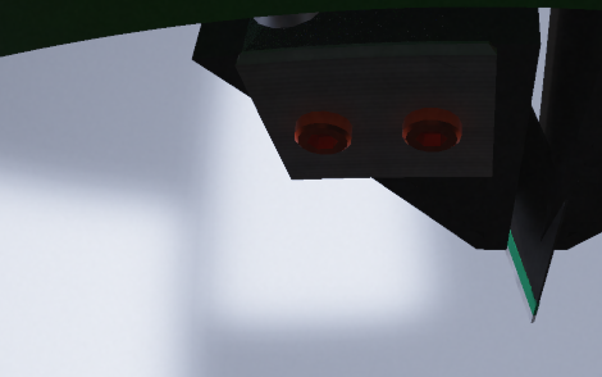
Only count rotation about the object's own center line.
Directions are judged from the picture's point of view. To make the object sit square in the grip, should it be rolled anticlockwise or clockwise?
clockwise

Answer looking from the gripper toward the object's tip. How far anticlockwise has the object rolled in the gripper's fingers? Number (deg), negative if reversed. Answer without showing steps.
18
